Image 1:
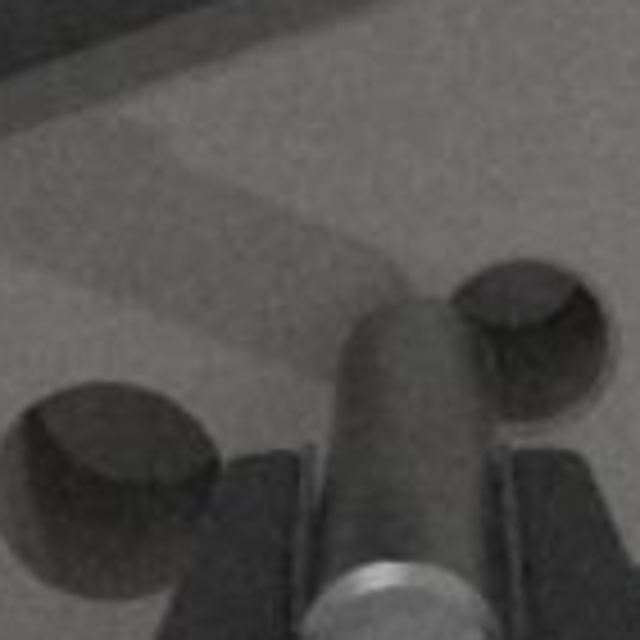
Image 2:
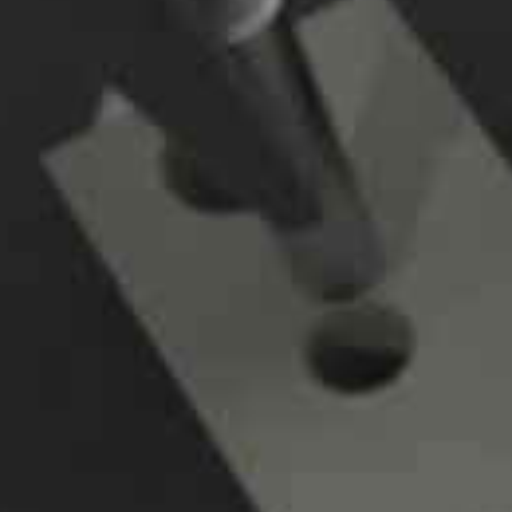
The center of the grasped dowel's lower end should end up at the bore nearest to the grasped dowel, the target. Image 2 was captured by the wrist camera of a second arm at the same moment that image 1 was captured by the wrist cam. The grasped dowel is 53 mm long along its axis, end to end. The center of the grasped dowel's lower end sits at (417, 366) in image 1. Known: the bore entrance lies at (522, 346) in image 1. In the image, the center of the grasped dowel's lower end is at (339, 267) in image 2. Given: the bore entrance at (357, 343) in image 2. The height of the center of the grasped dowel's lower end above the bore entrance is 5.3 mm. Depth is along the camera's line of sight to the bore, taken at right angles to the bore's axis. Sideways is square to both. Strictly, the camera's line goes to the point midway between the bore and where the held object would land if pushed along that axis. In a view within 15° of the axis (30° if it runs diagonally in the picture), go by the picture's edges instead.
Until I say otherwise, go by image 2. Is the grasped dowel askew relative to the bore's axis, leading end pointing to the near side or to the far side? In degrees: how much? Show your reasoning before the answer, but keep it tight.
Leading end at (339, 267)
50 mm back along its center line: (225, 8)
If it were straight, that would be at (216, 17)
The difference has a component of 5.6 px to the far side
At about 7.07 px/mm, that's 5.6 / 7.07 = 0.8 mm
Its tail end leans asin(0.8 / 50) = 1° that way, so its leading end points to the near side
Answer: near side, 1 degree

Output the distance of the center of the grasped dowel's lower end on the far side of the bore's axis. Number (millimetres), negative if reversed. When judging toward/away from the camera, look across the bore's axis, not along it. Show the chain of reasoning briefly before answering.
Image 2: leading end at (339, 267), bore at (357, 343)
Image 1: leading end at (417, 366), bore at (522, 346)
Let g be the gap along the axis, d the offset away from image 2's camera, and s the offset to the right in image 2
s ≈ 2.5 mm
In image 2 it looks 10.2 mm out along the axis: 0.56 g + 0.83 d - 0.01 s = 10.2
In image 1 it looks -8.9 mm across the axis (right is positive): -0.99 d - 0.12 s = -8.9
Solving: g = 5.4 mm, d = 8.7 mm
Answer: +8.7

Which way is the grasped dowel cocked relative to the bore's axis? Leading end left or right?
left
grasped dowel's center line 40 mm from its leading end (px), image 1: (405, 577)
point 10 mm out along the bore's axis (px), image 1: (528, 390)
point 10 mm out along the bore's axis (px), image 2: (337, 304)
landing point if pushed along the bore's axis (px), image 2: (350, 288)
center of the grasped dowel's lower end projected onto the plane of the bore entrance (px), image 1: (417, 343)

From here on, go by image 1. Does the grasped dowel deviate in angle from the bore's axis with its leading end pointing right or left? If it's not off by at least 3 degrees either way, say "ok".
ok

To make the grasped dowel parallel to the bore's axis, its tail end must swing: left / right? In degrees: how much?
right, 1 degree

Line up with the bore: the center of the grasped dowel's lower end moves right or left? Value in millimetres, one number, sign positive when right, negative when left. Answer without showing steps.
+9.0

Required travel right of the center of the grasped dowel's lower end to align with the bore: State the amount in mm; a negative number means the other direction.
+9.0
